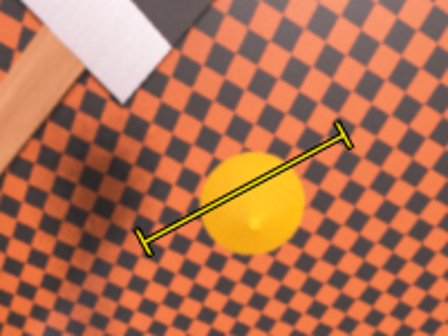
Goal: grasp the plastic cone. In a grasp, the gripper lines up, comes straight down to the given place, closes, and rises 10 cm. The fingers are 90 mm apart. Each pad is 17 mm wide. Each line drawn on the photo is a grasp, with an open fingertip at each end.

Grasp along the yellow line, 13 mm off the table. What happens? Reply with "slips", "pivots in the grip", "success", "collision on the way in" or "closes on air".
slips
